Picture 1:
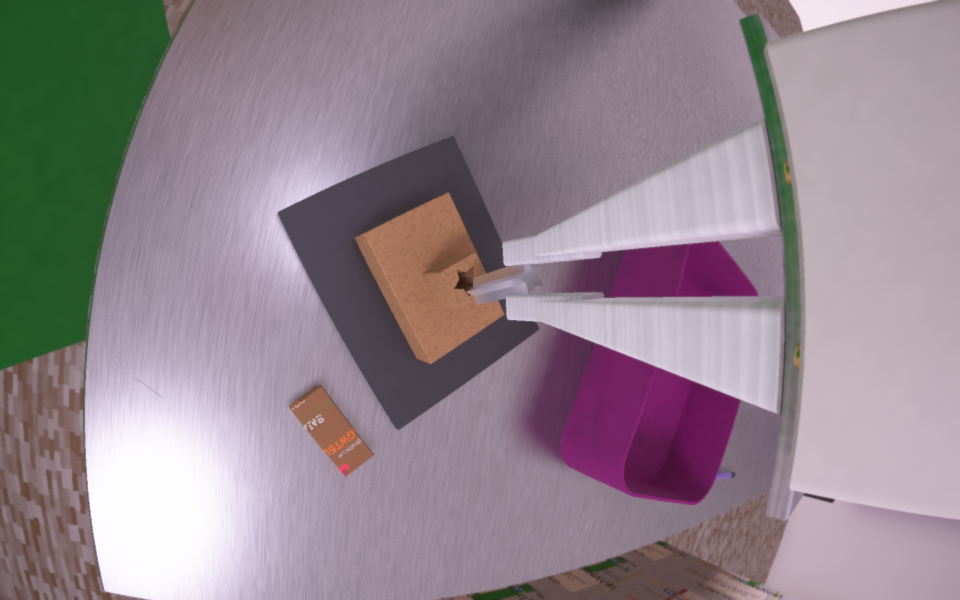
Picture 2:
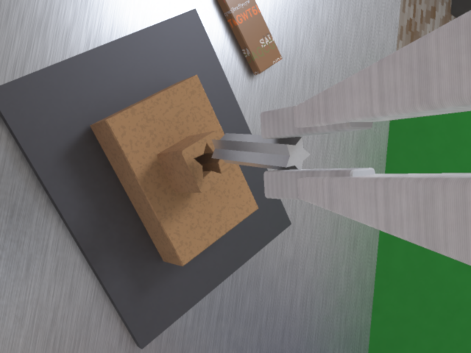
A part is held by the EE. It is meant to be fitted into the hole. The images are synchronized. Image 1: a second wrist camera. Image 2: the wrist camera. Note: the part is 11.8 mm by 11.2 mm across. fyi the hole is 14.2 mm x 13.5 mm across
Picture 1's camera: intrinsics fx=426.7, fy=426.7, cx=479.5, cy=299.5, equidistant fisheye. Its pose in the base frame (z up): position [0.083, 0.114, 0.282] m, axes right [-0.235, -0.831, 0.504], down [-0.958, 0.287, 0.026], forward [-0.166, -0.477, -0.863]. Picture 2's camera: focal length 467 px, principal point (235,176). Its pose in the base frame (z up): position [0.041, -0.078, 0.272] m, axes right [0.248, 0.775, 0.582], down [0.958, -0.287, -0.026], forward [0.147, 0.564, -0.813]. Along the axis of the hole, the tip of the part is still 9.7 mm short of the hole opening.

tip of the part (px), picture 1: (478,291)
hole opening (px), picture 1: (467,280)
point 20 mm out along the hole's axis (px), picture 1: (490,280)
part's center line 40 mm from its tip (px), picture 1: (529,277)
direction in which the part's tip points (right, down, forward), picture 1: [-0.46, 0.10, 0.88]
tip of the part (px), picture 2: (221,148)
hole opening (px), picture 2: (209,161)
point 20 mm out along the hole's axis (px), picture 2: (238,158)
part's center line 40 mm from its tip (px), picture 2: (295,155)
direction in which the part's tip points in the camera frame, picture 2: [-0.62, -0.10, 0.78]
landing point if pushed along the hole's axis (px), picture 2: (208,150)
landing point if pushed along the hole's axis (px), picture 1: (468,290)
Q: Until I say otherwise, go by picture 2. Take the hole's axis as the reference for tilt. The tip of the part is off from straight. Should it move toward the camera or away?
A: away
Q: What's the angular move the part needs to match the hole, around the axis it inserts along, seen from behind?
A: 25 degrees counterclockwise
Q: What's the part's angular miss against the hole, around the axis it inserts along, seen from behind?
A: 25 degrees clockwise
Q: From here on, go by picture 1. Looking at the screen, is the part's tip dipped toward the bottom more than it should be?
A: Yes
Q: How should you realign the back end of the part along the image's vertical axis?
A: Tilt it down
